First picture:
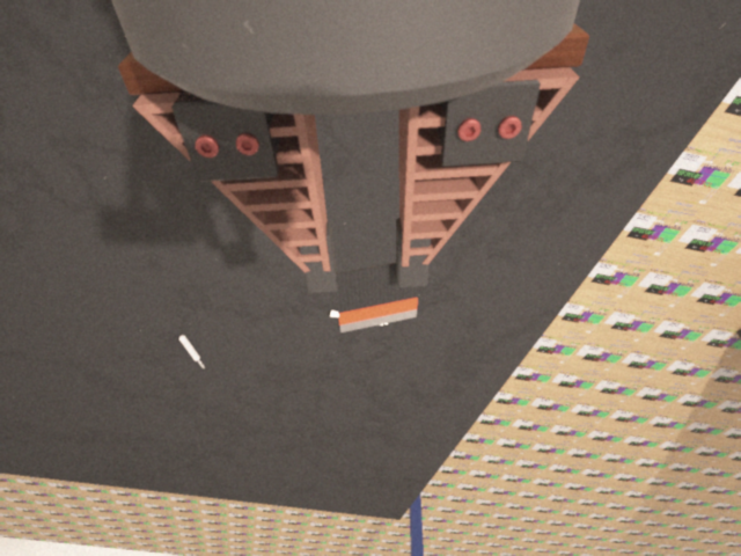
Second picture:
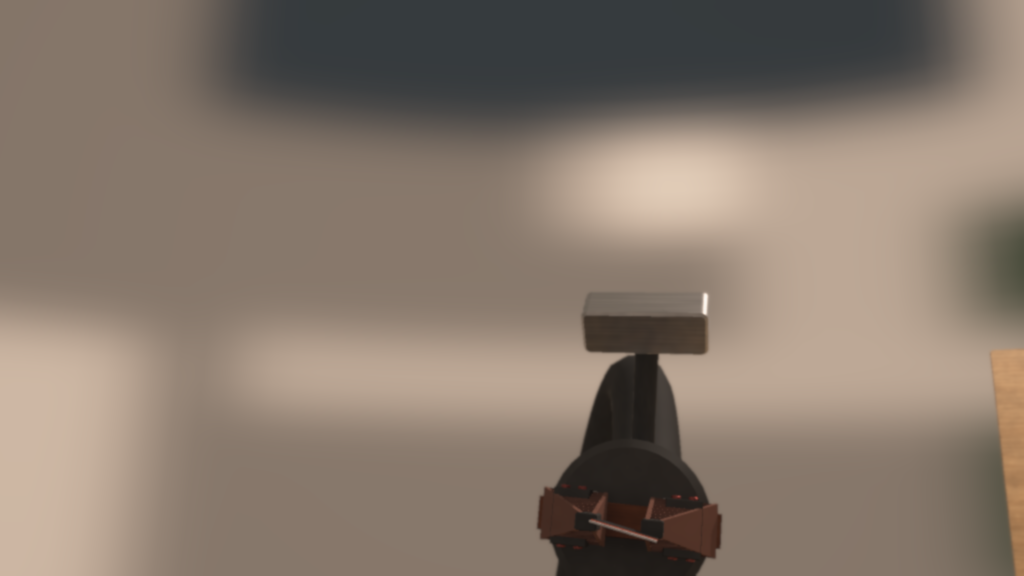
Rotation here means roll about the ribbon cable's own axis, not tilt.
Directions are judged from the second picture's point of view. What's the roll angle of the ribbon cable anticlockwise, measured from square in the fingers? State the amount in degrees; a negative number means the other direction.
-11
